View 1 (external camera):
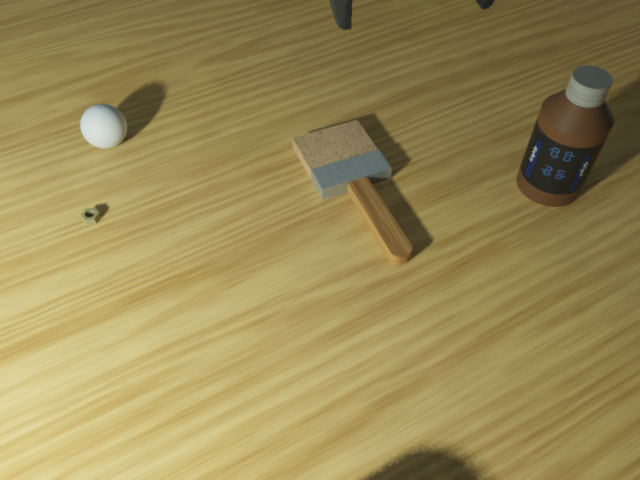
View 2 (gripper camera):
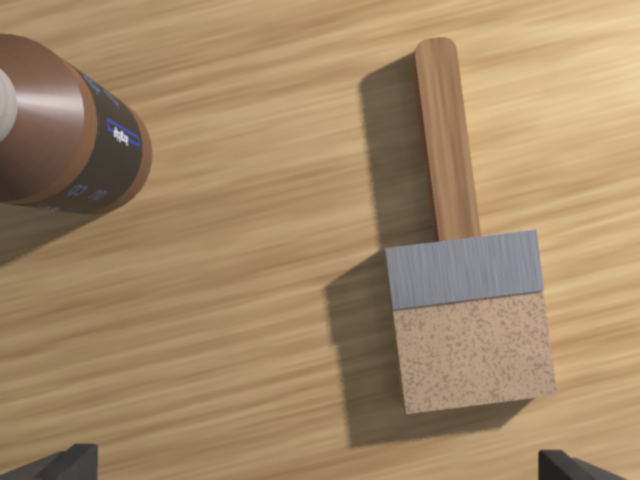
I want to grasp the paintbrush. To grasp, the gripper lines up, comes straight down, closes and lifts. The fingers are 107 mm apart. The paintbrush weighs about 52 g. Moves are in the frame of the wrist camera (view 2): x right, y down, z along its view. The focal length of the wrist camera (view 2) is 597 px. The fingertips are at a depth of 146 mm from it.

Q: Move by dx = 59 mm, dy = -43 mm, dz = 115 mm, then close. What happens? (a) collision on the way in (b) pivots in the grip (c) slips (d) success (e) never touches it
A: d
